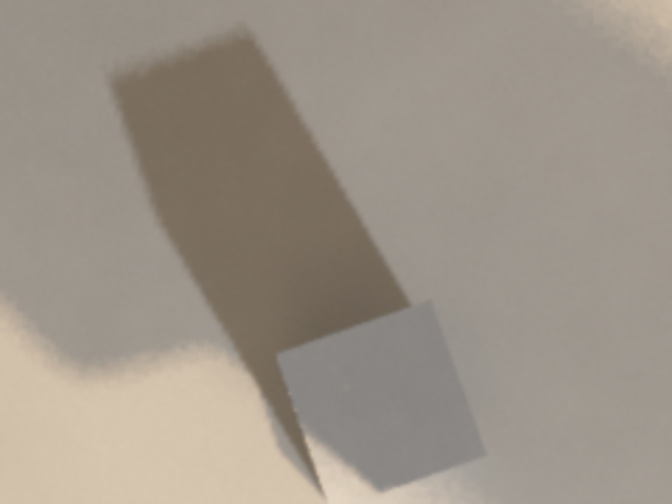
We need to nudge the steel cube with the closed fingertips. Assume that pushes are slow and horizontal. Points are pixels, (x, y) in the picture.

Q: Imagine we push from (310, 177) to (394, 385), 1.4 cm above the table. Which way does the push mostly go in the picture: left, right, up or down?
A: down

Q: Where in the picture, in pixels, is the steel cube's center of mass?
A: (375, 405)

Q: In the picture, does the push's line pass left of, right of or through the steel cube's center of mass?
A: Right of it

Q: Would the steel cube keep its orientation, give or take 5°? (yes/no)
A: no
